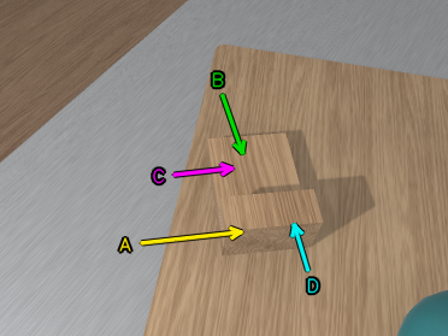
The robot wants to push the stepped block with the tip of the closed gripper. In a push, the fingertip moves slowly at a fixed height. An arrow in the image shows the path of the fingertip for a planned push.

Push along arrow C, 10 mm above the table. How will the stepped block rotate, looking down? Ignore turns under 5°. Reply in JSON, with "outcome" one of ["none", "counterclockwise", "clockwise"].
{"outcome": "clockwise"}
